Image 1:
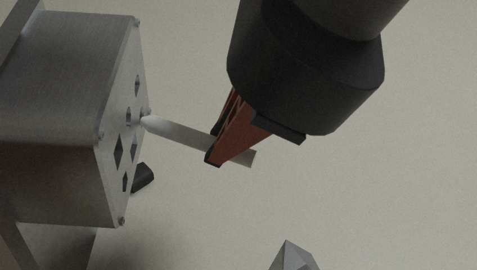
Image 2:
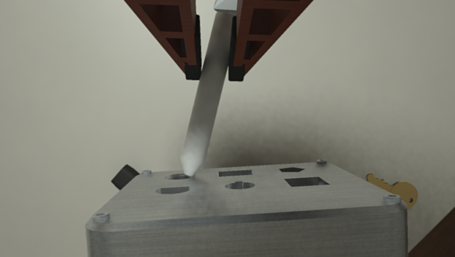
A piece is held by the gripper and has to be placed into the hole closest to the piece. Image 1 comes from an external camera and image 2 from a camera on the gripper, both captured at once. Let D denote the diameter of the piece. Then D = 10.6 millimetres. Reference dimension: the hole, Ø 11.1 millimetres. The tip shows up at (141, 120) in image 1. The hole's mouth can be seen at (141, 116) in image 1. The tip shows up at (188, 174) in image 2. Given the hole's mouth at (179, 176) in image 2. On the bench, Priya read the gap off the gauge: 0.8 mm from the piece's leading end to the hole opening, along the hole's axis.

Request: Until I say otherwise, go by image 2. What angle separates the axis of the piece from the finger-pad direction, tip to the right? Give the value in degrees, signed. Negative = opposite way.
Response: -12

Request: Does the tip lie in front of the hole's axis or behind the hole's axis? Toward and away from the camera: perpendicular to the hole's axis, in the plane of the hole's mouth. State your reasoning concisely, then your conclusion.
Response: Image 2: tip at (188, 174), hole at (179, 176)
Image 1: tip at (141, 120), hole at (141, 116)
Let g be the gap along the axis, d the offset away from image 2's camera, and s the offset to the right in image 2
s ≈ 3.9 mm
In image 2 it looks 0.4 mm out along the axis: 0.98 g + 0.19 d = 0.4
In image 1 it looks 1.9 mm across the axis (down is positive): 0.63 d + 0.78 s = 1.9
Solving: g = 0.8 mm, d = -1.8 mm
Answer: In front

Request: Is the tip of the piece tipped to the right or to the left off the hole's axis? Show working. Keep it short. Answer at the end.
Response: Tip at (188, 174)
50 mm back along its center line: (216, 62)
If it were straight, that would be at (181, 57)
The difference has a component of 34.8 px to the right
At about 2.36 px/mm, that's 34.8 / 2.36 = 14.7 mm
Its tail end leans asin(14.7 / 50) = 17° that way, so its tip points to the left
Answer: Left

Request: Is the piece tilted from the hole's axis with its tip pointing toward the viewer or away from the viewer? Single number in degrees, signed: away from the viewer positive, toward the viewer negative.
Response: -3

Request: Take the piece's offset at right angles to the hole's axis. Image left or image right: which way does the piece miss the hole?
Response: Image right

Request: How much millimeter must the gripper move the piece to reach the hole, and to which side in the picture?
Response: 3.9 mm to the left
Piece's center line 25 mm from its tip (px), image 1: (180, 133)
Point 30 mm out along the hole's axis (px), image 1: (192, 120)
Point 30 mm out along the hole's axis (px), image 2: (175, 107)
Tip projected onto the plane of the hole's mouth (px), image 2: (189, 176)
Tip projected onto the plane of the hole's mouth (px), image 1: (140, 120)
